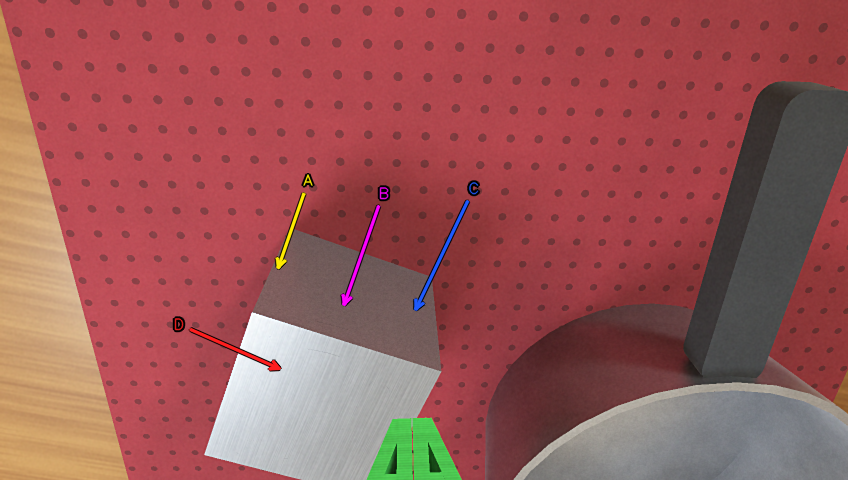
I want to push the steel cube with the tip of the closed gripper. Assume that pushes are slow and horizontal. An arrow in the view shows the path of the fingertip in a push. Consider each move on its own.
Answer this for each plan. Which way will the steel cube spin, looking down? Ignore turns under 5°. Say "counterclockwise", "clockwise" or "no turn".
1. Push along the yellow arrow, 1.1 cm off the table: counterclockwise
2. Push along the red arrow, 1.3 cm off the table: counterclockwise
